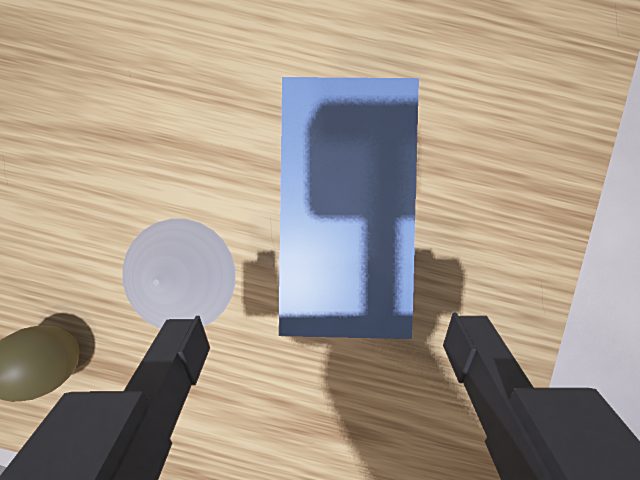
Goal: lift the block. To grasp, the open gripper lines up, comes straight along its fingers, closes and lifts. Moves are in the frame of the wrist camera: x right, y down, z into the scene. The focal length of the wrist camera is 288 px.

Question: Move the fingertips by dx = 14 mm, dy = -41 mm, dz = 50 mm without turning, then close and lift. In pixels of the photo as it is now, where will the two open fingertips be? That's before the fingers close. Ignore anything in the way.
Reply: (269, 223) and (431, 220)

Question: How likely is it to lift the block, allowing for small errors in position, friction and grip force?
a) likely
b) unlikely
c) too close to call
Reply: a

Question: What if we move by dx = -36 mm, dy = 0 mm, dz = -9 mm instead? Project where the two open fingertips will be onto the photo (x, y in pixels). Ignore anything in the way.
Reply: (84, 340) and (347, 337)

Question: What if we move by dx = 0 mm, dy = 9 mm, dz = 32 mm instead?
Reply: (233, 328) and (416, 326)

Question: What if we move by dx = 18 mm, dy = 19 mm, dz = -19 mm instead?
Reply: (242, 417) and (538, 415)

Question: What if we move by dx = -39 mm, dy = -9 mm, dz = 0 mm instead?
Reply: (95, 306) and (335, 303)

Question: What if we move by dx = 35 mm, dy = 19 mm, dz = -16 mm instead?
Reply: (300, 411) and (587, 409)

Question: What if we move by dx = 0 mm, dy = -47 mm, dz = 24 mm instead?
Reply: (227, 206) and (422, 203)

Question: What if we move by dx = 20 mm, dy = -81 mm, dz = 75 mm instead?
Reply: (287, 161) and (425, 158)
